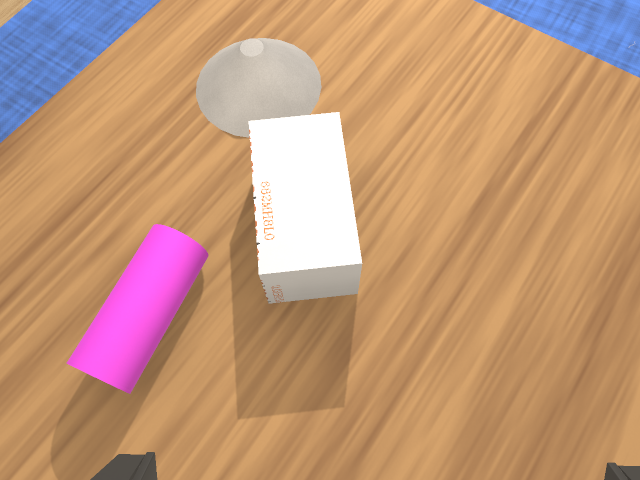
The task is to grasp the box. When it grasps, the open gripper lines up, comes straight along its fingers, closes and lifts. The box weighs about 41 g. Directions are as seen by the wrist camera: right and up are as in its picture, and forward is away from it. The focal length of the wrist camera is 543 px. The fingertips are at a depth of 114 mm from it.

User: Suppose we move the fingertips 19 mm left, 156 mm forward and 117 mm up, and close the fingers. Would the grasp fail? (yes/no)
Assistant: yes
